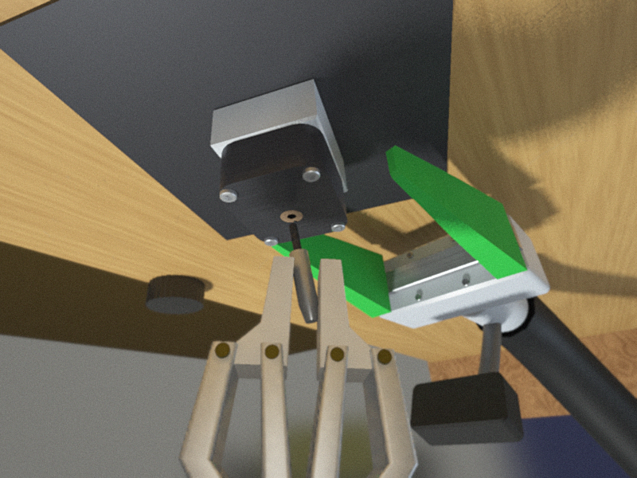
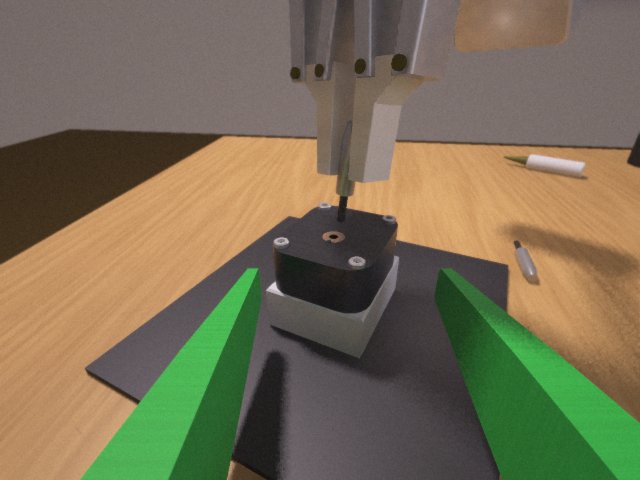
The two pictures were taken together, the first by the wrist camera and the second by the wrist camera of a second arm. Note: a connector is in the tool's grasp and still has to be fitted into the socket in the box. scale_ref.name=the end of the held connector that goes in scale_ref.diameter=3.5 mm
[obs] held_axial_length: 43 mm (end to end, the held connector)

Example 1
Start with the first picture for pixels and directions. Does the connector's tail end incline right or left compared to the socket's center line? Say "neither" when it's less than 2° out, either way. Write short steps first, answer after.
Tip at (292, 224)
30 mm back along its center line: (305, 289)
If it were straight, that would be at (296, 290)
The difference has a component of 9.7 px right
At about 2.58 px/mm, that's 9.7 / 2.58 = 3.8 mm
Its tail end leans asin(3.8 / 30) = 7° that way, so its tip points left
Answer: right

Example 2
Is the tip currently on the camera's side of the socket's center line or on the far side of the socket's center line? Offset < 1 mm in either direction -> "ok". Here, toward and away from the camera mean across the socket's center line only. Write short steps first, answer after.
The first picture: tip at (292, 224), socket at (291, 216)
The second picture: tip at (340, 221), socket at (333, 236)
Let g be the gap along the axis, d the offset away from the first picture's camera, and s the offset to the right in the first picture
s ≈ 0.3 mm
In the first picture it looks 3.4 mm out along the axis: 0.85 g + 0.53 d = 3.4
In the second picture it looks 7.0 mm out along the axis: 0.87 g - 0.35 d - 0.33 s = 7.0
Solving: g = 6.5 mm, d = -4.1 mm
Answer: camera's side
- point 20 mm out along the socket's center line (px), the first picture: (293, 256)
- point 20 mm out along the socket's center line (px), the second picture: (334, 194)
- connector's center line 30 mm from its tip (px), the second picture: (349, 155)
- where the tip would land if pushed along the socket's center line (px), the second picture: (340, 234)
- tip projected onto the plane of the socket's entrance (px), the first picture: (292, 211)

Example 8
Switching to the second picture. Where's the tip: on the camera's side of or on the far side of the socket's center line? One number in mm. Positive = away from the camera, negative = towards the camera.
2.7

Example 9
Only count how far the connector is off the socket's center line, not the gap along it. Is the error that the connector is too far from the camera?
Yes
